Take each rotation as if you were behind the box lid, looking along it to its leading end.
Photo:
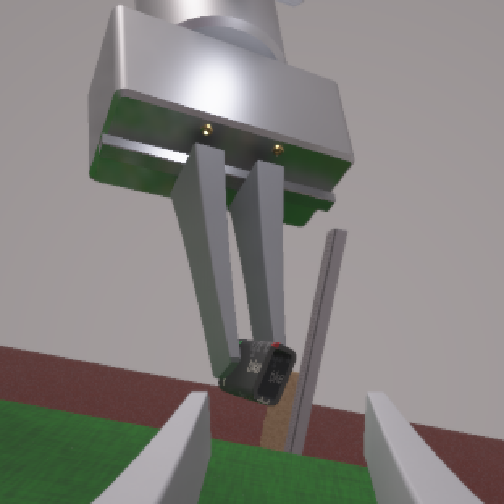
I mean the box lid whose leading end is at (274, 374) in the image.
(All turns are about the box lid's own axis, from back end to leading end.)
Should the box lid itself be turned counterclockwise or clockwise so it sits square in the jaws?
clockwise
